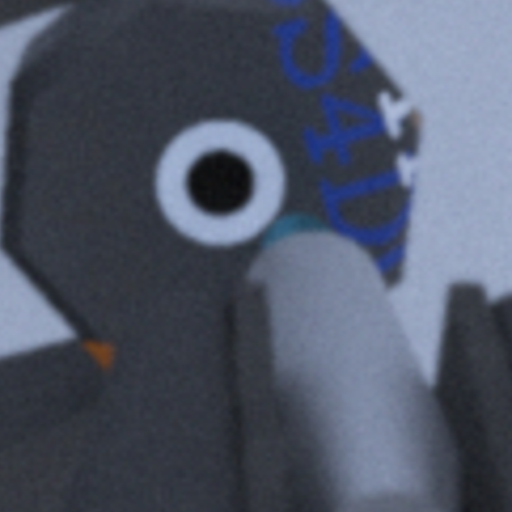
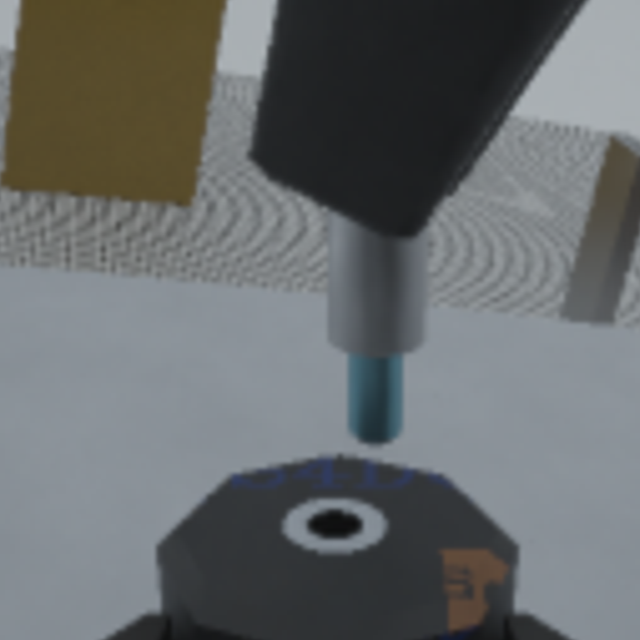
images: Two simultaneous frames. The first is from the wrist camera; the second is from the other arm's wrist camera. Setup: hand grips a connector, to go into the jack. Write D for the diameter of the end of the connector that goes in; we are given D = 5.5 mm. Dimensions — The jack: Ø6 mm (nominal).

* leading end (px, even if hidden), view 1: (297, 245)
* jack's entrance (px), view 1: (220, 183)
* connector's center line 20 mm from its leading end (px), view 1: (329, 353)
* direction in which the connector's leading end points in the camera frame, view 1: [0.00, -0.16, 0.99]
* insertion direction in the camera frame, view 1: [0.00, -0.16, 0.99]
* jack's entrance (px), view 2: (334, 524)
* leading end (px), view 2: (375, 436)
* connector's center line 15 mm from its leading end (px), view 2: (377, 299)
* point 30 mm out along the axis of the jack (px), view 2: (334, 243)
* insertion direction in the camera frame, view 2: [0.00, 0.88, 0.47]
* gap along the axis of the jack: 0.78 cm
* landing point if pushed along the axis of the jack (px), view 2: (374, 502)
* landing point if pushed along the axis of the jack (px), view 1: (287, 213)
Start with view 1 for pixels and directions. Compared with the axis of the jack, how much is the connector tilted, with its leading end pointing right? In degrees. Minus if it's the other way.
0
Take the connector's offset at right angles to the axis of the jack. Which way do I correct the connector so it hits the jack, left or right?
left
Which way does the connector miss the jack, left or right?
right
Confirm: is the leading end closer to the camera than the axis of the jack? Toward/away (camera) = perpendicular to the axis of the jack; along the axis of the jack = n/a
no
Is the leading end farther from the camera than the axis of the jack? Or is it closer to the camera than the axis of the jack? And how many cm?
0.38 cm farther
